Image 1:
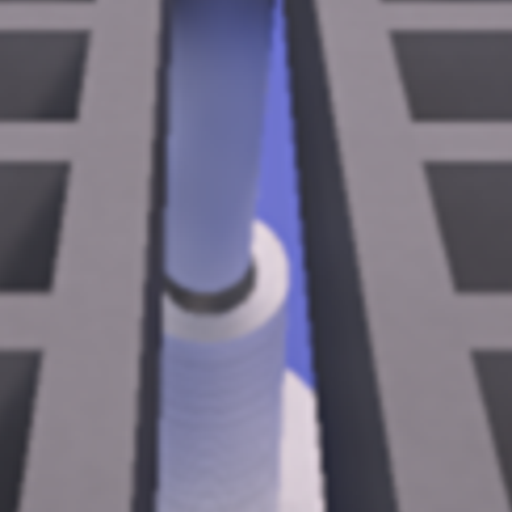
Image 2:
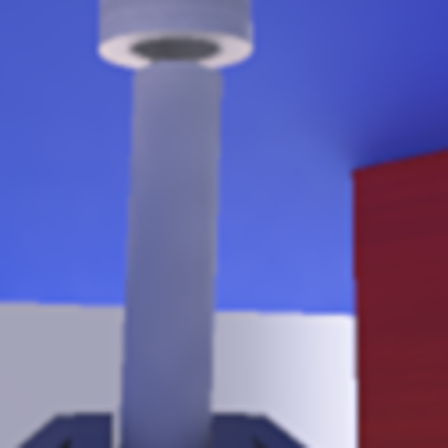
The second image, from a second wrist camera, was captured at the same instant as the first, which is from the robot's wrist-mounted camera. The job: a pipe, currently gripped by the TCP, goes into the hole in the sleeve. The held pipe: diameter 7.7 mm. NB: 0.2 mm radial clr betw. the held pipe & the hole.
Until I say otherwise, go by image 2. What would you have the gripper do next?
Swing the pipe's tail end 2 deg to the right and 5 deg further from the camera, pivoting on its tip. Move the pipe 0.6 mm nearer to the camera. Then slide it straight in.
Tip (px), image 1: (205, 249)
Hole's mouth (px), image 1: (208, 271)
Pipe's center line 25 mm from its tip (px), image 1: (219, 55)
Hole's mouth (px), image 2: (175, 51)
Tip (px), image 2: (177, 75)
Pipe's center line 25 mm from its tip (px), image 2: (167, 359)
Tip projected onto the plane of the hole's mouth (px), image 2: (177, 52)
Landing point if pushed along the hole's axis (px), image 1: (205, 266)
